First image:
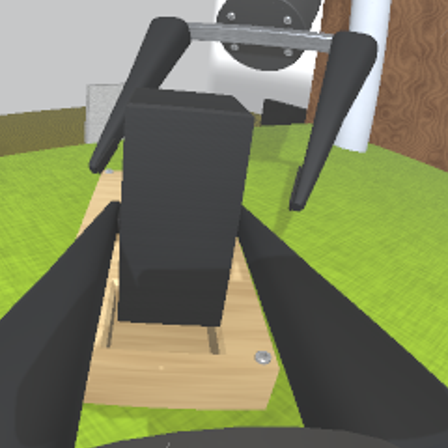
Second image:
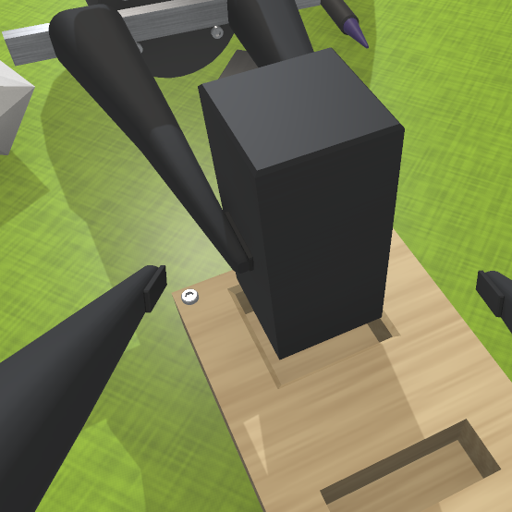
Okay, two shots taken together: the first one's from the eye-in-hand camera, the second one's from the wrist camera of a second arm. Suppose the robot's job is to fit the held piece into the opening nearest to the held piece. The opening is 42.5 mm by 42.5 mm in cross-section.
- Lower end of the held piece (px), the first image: (168, 296)
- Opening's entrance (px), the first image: (163, 313)
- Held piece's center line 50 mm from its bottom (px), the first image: (180, 177)
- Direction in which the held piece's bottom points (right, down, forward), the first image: [-0.09, 0.89, 0.45]
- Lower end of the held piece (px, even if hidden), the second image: (307, 299)
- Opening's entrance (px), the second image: (311, 311)
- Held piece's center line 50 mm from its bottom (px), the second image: (301, 190)
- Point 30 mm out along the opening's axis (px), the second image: (308, 256)
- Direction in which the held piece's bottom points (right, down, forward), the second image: [0.01, 0.58, 0.82]
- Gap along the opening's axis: 8 mm
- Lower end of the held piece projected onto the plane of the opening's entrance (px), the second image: (308, 313)
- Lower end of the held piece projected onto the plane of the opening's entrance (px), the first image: (166, 313)
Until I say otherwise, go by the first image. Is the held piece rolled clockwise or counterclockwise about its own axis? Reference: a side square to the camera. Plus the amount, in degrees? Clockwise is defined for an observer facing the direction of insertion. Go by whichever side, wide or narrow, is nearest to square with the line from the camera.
Counterclockwise, 4°
